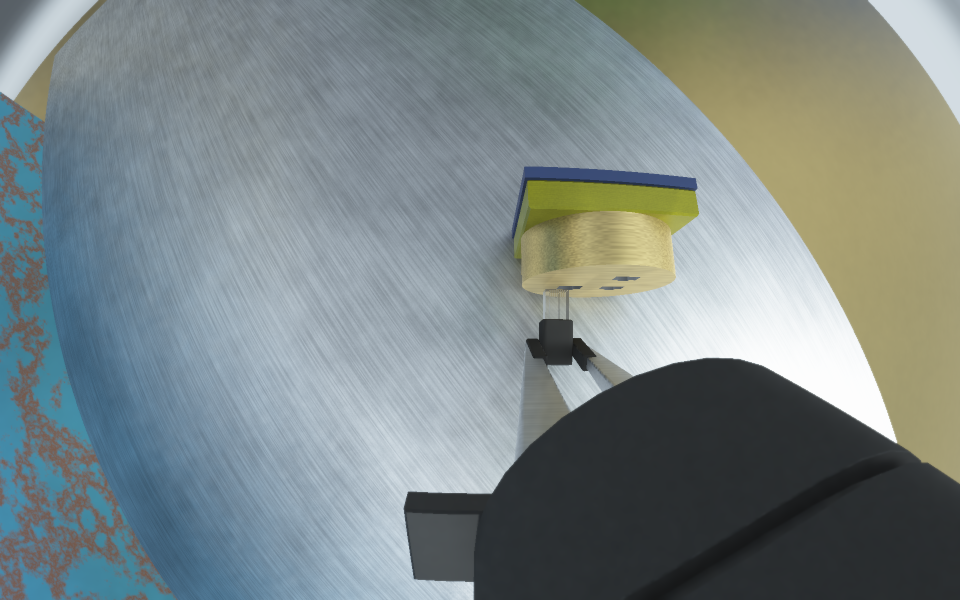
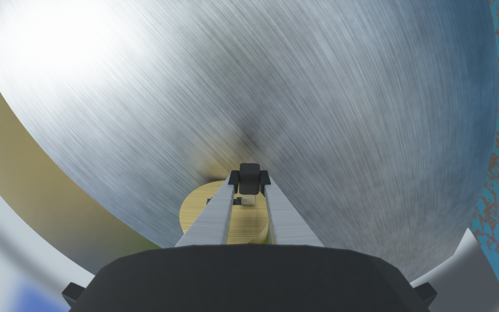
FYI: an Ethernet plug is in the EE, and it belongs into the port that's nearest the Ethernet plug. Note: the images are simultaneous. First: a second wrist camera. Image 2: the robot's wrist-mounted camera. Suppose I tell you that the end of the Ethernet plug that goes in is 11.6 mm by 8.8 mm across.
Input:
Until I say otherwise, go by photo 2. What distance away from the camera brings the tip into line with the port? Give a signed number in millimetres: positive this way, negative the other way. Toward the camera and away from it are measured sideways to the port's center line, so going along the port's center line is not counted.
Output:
1.9
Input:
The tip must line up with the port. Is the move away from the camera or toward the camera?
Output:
away
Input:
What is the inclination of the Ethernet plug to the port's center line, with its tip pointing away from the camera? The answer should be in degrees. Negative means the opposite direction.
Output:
2
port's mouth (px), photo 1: [569, 287]
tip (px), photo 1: [555, 290]
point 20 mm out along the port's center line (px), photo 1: [570, 327]
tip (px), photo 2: [248, 201]
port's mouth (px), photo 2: [239, 201]
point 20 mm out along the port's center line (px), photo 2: [238, 184]
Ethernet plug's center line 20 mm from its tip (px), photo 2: [249, 184]
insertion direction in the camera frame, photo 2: [0.00, 0.83, 0.56]
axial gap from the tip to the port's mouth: 1.9 mm
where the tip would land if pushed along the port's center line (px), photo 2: [248, 203]
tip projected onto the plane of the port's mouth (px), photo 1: [555, 286]
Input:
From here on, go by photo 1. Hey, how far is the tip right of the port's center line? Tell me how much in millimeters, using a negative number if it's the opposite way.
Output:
-6.8
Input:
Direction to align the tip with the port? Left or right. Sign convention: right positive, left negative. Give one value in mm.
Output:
6.8
